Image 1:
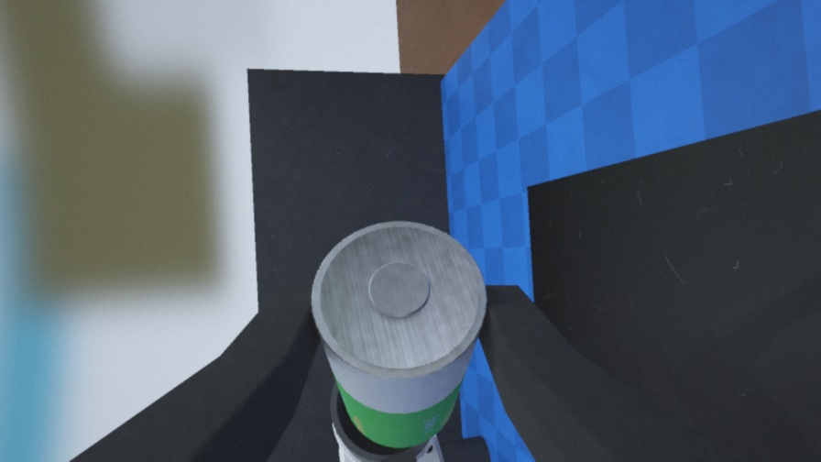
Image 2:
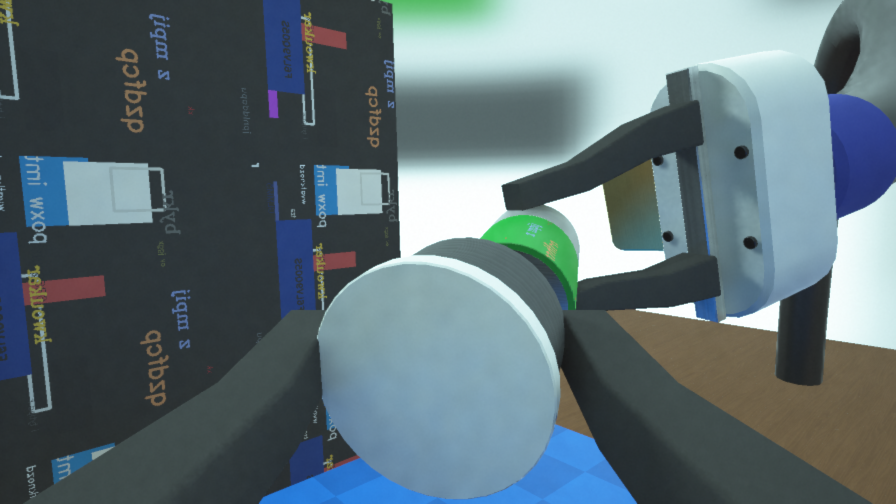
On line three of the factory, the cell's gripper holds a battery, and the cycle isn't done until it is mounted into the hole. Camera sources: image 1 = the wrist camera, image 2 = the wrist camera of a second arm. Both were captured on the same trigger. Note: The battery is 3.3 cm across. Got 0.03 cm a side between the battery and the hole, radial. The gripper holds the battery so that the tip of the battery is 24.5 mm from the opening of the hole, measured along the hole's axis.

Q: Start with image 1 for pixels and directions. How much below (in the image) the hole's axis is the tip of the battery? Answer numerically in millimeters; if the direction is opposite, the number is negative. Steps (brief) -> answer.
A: Tip at (400, 387), hole at (386, 401)
Gap along the axis ≈ 24.5 mm
Pushed straight in, it lands at (398, 403)
Its miss has a component of 2.8 px down in the image
Scale that way ≈ 3.07 px/mm
Offset = 2.8 / 3.07 = 0.9 mm
Answer: 0.9
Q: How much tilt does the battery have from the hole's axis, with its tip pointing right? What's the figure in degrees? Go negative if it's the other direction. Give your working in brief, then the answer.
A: Tip at (400, 387)
50 mm back along its center line: (399, 315)
If it were straight, that would be at (404, 331)
The difference has a component of 5.2 px left
At about 4.87 px/mm, that's 5.2 / 4.87 = 1.1 mm
Its rear end leans asin(1.1 / 50) = 1° that way, so its tip points right
Answer: 1
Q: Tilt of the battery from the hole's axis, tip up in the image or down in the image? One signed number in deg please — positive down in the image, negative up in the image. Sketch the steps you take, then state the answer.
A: Tip at (400, 387)
50 mm back along its center line: (399, 315)
If it were straight, that would be at (404, 331)
The difference has a component of 15.9 px up in the image
At about 4.67 px/mm, that's 15.9 / 4.67 = 3.4 mm
Its rear end leans asin(3.4 / 50) = 4° that way, so its tip points down in the image
Answer: 4
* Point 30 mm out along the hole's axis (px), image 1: (385, 379)
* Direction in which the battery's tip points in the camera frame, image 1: [-0.02, 0.57, 0.82]
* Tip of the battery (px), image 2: (506, 307)
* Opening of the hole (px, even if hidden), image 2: (470, 328)
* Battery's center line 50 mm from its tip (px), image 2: (529, 256)
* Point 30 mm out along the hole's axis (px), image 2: (504, 284)
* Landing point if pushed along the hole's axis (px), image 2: (479, 348)
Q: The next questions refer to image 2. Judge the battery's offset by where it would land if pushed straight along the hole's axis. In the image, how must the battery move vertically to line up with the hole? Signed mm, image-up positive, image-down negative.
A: +4.0 mm
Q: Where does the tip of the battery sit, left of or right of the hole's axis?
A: Right
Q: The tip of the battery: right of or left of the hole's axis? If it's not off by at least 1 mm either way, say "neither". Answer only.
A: Right
